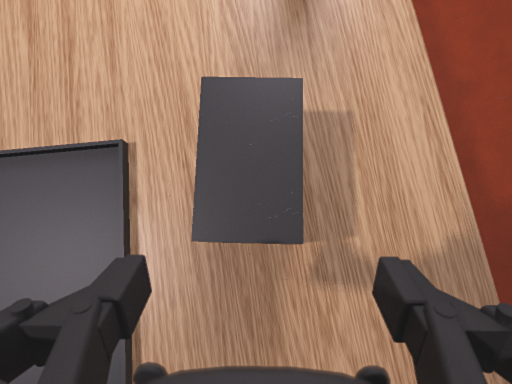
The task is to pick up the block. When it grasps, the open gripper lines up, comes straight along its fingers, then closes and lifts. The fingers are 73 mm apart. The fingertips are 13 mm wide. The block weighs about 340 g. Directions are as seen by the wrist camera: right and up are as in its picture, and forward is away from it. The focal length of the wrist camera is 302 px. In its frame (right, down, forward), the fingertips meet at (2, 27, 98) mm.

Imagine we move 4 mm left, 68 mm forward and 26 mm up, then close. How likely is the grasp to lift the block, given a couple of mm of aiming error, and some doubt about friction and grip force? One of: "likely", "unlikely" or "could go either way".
likely

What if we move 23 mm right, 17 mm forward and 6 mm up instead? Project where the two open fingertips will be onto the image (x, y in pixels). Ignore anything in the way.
(224, 245) and (416, 247)

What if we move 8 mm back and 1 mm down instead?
(140, 283) and (385, 286)

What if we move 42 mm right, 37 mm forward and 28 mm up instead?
(273, 188) and (437, 189)

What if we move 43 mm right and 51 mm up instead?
(281, 118) and (508, 118)
